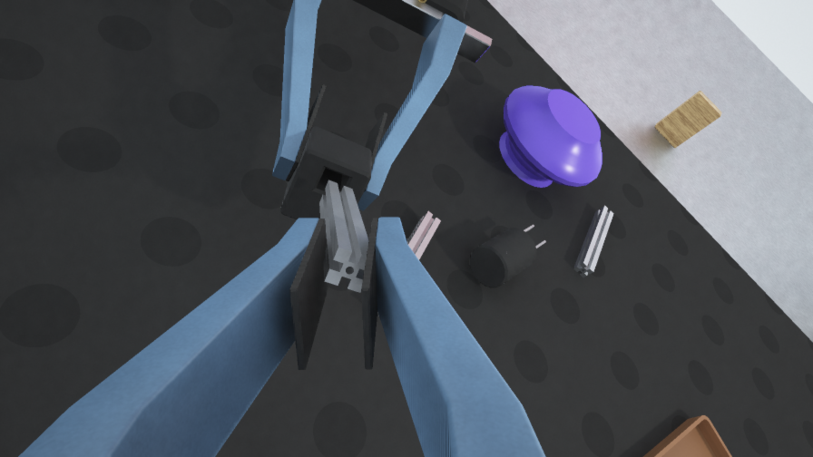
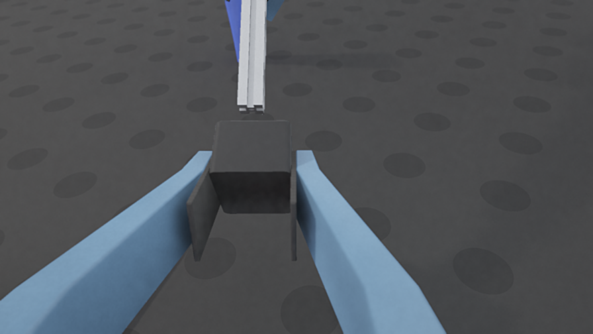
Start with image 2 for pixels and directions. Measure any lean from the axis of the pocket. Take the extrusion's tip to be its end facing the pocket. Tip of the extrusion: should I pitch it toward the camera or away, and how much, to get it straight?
Toward, 17.8°

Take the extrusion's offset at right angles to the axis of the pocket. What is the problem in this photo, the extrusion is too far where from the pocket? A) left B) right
A

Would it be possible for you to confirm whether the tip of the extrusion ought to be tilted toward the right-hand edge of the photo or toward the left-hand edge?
It ought to be tilted toward the left-hand edge.

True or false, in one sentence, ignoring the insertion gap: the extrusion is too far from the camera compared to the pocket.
False, it is not too far from the camera.
